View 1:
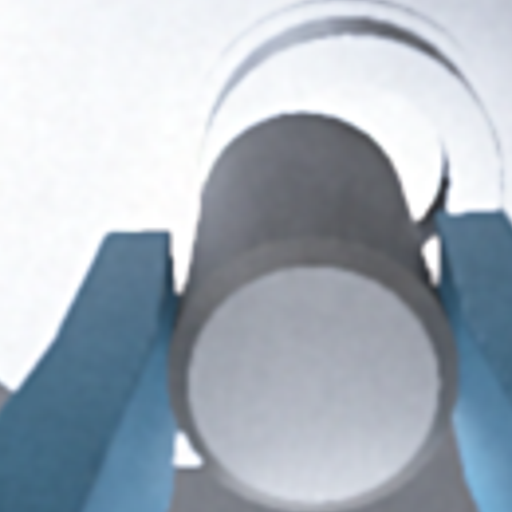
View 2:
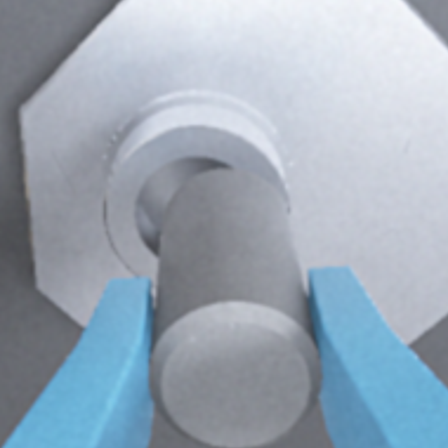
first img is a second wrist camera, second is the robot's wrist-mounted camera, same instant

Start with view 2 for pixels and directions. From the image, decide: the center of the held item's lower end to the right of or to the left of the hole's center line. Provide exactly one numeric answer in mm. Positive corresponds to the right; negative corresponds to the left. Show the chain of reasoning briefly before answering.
Tip at (225, 224), hole at (196, 214)
Gap along the axis ≈ 7.2 mm
Pushed straight in, it lands at (225, 210)
Its miss has a component of 28.8 px to the right
Scale that way ≈ 4.89 px/mm
Offset = 28.8 / 4.89 = 5.9 mm
=> 5.9
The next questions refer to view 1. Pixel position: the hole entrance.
(349, 185)
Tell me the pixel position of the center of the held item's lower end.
(302, 207)
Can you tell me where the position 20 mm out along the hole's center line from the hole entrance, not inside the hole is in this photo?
(357, 230)
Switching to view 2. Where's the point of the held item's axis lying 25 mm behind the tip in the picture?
(229, 282)
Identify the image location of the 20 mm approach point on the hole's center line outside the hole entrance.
(195, 256)
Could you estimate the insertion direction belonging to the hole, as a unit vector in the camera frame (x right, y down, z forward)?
[0.03, -0.40, 0.92]
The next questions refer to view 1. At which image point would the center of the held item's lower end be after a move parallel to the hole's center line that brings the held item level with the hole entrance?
(301, 192)
